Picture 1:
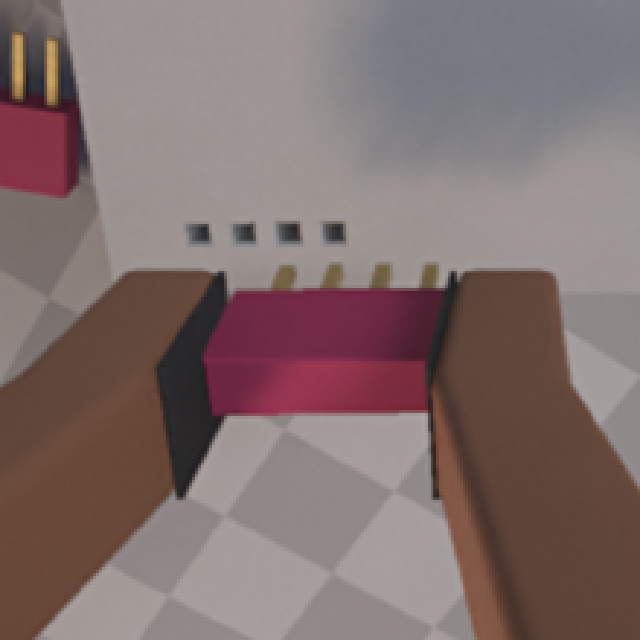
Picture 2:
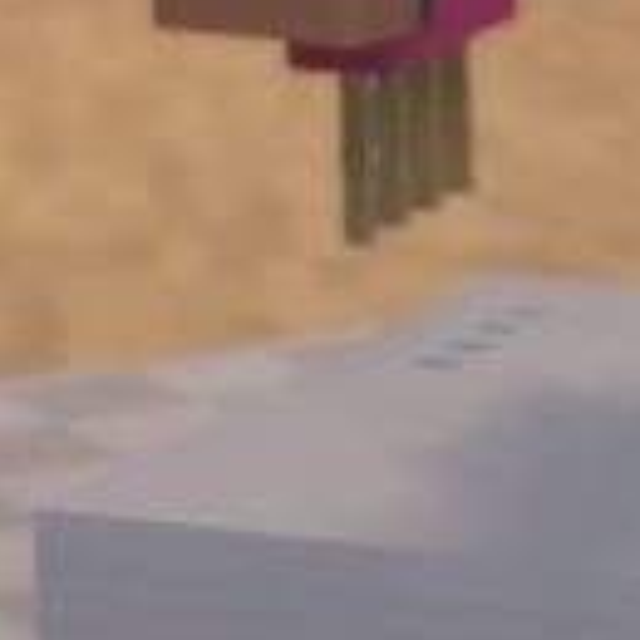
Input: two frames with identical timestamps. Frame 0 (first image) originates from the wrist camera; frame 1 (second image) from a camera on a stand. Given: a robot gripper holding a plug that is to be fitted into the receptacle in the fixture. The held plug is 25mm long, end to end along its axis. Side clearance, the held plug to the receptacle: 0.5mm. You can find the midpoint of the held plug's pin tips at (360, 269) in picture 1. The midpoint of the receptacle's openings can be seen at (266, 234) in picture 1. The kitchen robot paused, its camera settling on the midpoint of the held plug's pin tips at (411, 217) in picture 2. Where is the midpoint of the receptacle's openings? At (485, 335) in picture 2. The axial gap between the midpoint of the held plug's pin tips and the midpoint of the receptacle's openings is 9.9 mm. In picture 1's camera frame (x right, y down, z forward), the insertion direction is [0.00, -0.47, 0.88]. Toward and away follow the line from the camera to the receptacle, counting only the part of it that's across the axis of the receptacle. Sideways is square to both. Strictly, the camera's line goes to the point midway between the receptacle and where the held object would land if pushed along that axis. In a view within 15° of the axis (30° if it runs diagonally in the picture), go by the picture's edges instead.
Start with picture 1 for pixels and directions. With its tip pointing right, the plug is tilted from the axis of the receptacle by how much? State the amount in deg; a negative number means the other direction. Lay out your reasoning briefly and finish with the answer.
Tip at (360, 269)
20 mm back along its center line: (332, 360)
If it were straight, that would be at (327, 359)
The difference has a component of 5.1 px right
At about 10.79 px/mm, that's 5.1 / 10.79 = 0.5 mm
Its tail end leans asin(0.5 / 20) = 1° that way, so its tip points left
=> -1

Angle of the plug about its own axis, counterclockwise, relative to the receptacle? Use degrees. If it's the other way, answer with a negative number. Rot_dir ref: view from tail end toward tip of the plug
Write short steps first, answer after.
Across its tip, its midline runs from (281, 270) to (439, 269)
Matched to the receptacle, that would run from (281, 270) to (439, 269)
So it's rolled about 0°
=> 0

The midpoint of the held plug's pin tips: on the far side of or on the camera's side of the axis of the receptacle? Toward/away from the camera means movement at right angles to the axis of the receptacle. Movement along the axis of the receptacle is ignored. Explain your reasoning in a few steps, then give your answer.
Picture 1: tip at (360, 269), receptacle at (266, 234)
Picture 2: tip at (411, 217), receptacle at (485, 335)
Let g be the gap along the axis, d the offset away from picture 1's camera, and s the offset to the right in picture 1
s ≈ 10.8 mm
In picture 1 it looks -1.4 mm out along the axis: 0.45 g + 0.89 d - 0.06 s = -1.4
In picture 2 it looks 7.1 mm out along the axis: 0.98 g + 0.17 d - 0.14 s = 7.1
Solving: g = 9.8 mm, d = -5.8 mm
=> camera's side
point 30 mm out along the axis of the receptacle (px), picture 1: (197, 361)
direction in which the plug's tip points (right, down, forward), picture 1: [-0.02, -0.47, 0.88]
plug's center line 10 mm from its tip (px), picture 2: (406, 53)
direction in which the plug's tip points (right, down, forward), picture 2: [0.03, 0.99, 0.12]
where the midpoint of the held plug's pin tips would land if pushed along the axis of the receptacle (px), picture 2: (413, 377)
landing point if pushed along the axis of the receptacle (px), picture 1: (374, 233)

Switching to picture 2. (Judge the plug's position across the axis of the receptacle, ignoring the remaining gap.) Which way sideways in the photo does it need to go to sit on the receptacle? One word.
right

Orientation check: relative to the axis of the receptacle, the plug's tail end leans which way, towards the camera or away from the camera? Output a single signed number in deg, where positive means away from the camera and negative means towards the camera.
-1
